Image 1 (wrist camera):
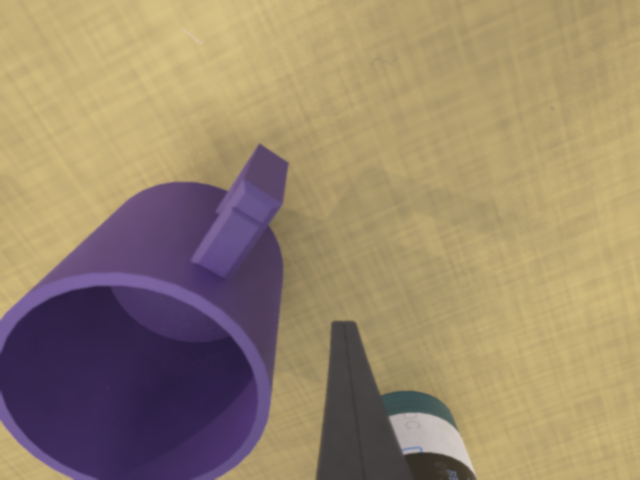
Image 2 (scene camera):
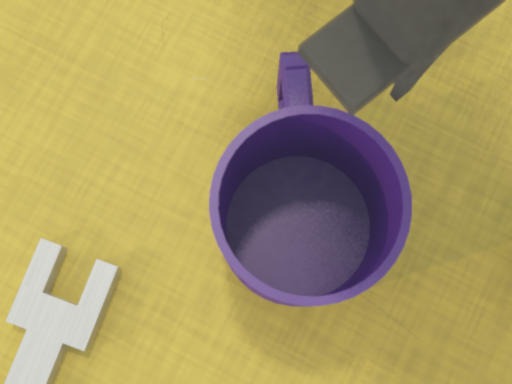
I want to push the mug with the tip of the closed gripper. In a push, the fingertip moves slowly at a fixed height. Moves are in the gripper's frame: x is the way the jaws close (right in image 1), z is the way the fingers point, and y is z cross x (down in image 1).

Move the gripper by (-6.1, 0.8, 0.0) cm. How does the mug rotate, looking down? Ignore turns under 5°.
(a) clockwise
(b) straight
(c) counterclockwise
b

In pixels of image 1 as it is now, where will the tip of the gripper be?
(138, 350)

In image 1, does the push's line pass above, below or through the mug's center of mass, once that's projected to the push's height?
Through it
